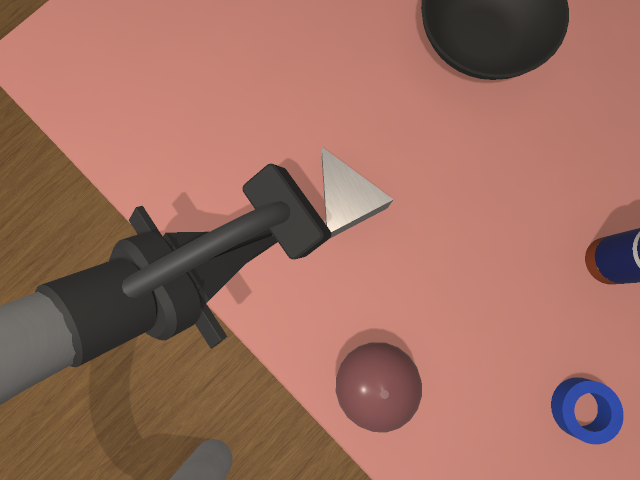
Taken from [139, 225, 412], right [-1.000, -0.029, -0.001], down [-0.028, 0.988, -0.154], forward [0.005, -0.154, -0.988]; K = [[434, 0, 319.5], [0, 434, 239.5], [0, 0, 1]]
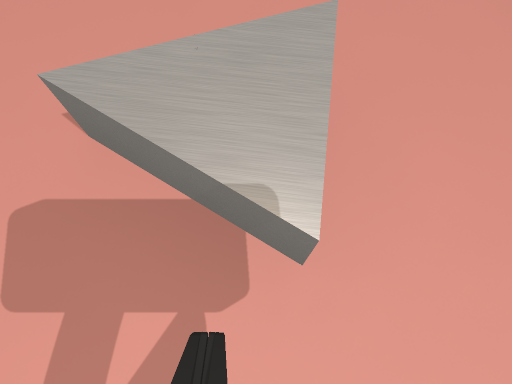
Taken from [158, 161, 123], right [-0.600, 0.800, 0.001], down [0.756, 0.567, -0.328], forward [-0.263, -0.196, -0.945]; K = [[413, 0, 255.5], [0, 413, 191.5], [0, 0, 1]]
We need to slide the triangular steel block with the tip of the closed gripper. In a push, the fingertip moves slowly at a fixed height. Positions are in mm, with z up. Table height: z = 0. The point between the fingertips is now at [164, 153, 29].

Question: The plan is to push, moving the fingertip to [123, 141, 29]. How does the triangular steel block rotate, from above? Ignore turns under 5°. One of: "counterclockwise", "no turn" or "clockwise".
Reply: counterclockwise

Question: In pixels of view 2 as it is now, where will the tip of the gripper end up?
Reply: [275, 164]

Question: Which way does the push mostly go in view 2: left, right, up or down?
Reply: up
